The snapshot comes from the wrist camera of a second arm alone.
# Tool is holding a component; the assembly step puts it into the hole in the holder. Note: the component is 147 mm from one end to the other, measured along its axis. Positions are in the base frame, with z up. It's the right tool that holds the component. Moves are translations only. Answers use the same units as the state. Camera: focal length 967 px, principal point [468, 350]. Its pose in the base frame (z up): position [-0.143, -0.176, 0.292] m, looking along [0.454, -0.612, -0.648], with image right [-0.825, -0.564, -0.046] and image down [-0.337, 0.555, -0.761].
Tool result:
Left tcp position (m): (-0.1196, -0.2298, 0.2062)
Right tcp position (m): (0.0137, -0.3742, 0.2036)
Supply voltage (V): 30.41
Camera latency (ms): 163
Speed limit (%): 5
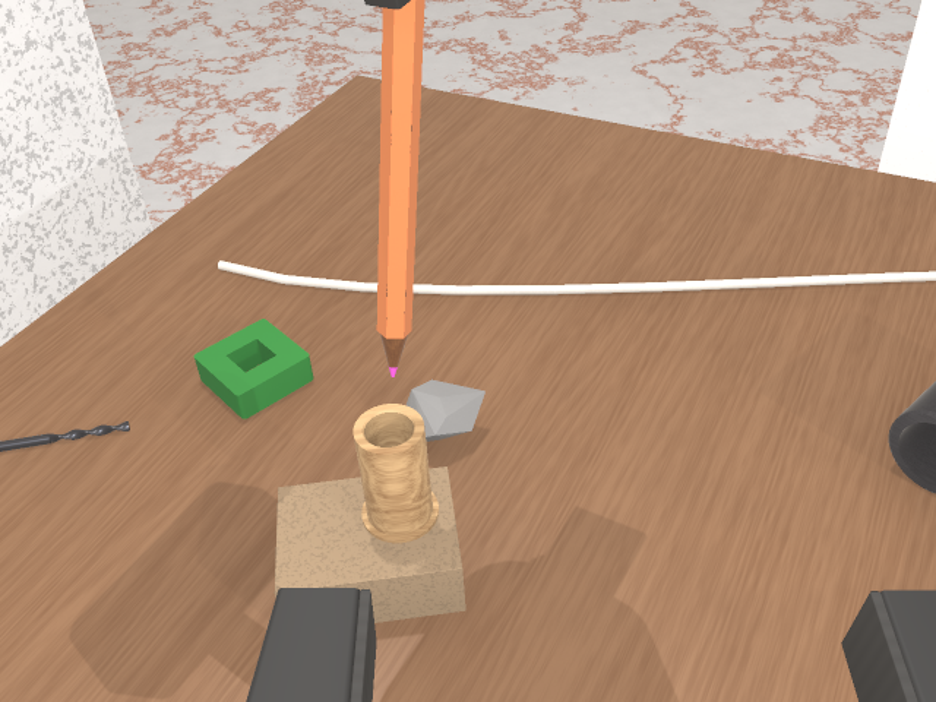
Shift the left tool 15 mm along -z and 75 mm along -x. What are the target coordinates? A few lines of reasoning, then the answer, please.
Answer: Now at (-0.1196, -0.2298, 0.2062)
Move by (-0.0750, 0.0000, -0.0150)
x: -0.1196 - 0.0750 = -0.1946
y: -0.2298 + 0.0000 = -0.2298
z: 0.2062 - 0.0150 = 0.1912
Answer: (-0.1946, -0.2298, 0.1912)
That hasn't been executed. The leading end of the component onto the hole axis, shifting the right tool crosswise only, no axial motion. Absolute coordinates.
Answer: (0.0126, -0.3678, 0.2036)
